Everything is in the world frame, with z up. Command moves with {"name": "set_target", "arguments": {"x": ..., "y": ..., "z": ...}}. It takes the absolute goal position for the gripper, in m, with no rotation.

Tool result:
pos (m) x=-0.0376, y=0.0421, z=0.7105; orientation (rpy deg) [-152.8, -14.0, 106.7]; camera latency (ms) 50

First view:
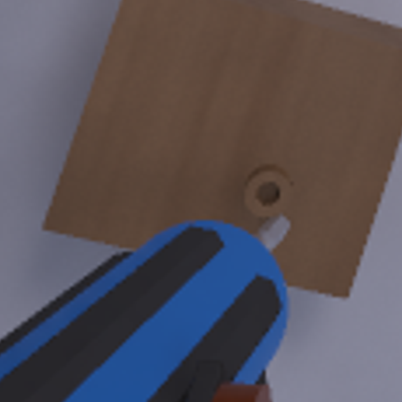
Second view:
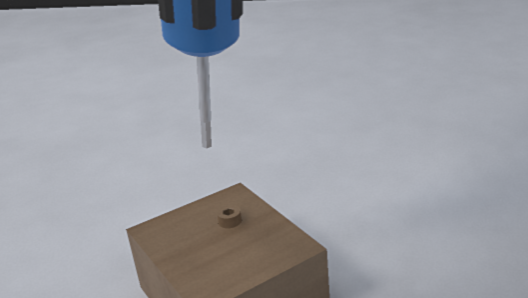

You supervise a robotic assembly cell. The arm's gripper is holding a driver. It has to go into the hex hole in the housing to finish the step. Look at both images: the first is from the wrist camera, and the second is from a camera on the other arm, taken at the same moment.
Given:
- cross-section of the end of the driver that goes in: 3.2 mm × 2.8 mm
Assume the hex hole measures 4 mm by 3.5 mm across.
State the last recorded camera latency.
50 ms

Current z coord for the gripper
0.7105 m

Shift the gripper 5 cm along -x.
{"name": "set_target", "arguments": {"x": -0.0876, "y": 0.0421, "z": 0.7105}}
